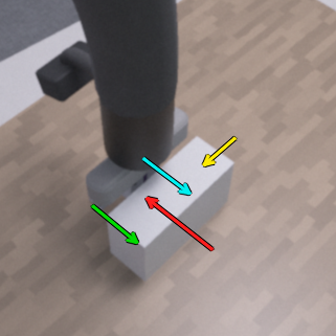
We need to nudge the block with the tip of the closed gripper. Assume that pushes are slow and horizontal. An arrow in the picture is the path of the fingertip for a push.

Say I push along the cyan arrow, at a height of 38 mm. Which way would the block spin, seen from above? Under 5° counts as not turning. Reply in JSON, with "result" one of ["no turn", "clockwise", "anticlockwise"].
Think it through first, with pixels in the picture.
The push goes from (144, 158) to (189, 193).
In the picture, it goes mostly right.
The center of mass is at (171, 208).
The push's line passes above the center of mass.
Pushing right, above the center of mass, turns it clockwise.
Answer: {"result": "clockwise"}
